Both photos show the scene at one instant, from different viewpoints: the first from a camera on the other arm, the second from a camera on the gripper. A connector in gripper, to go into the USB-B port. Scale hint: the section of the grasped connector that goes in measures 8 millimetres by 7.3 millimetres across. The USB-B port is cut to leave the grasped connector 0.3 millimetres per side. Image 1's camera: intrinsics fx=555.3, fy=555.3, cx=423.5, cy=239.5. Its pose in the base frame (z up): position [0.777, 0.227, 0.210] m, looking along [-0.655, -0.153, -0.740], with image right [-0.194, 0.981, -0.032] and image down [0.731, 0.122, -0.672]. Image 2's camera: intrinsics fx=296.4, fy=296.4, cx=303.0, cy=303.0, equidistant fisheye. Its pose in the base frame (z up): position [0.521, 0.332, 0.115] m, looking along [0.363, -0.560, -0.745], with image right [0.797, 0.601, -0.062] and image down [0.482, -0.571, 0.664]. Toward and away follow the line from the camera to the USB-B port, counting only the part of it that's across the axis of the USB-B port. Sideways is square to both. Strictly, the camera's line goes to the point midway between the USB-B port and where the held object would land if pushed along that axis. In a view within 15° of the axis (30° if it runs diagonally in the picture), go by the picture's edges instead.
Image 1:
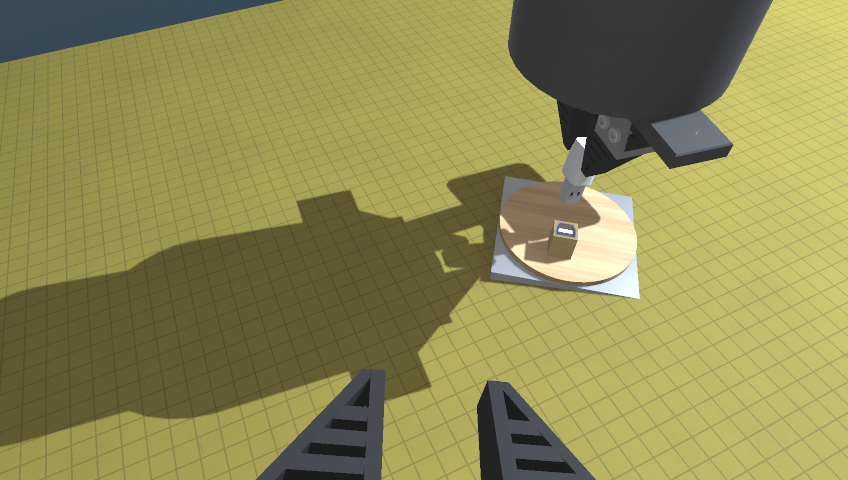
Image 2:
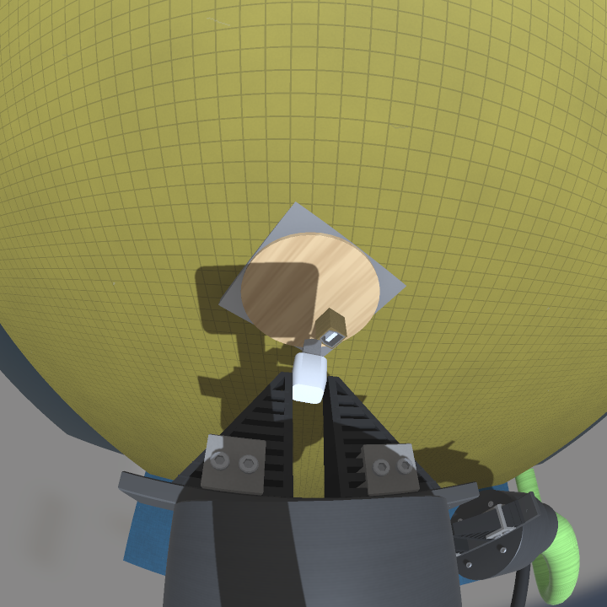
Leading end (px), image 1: (567, 198)
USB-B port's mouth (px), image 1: (566, 229)
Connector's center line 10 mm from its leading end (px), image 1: (574, 181)
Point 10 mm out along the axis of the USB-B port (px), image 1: (571, 214)
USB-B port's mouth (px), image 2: (331, 338)
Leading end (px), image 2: (311, 345)
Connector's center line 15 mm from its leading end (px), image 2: (309, 367)
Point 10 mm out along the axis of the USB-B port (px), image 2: (332, 353)
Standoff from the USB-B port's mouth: 9.5 mm
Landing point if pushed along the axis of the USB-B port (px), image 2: (311, 331)
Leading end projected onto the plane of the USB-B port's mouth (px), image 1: (562, 213)

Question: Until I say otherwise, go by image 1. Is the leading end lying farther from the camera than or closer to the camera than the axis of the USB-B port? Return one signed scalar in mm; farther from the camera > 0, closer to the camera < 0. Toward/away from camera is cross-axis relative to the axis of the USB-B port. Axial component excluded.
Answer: 10.0

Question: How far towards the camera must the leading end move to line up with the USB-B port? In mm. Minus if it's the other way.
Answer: 10.0

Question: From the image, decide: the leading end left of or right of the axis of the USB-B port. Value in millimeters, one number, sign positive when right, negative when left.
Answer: -4.0

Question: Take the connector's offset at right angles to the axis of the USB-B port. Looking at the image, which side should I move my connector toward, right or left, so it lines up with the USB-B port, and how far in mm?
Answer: Right, 4.0 mm

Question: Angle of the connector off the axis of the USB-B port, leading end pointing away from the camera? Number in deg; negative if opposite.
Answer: -9

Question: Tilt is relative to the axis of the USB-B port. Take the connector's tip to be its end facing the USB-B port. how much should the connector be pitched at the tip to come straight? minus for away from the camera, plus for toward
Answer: -9°

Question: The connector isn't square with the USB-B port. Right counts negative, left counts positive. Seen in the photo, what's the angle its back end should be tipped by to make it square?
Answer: 3°

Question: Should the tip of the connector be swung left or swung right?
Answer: It should be swung right.

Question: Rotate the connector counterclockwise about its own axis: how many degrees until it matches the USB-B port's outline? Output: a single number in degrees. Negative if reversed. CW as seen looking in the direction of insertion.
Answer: -27

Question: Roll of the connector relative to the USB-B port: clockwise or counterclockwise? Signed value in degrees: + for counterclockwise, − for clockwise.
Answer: 27
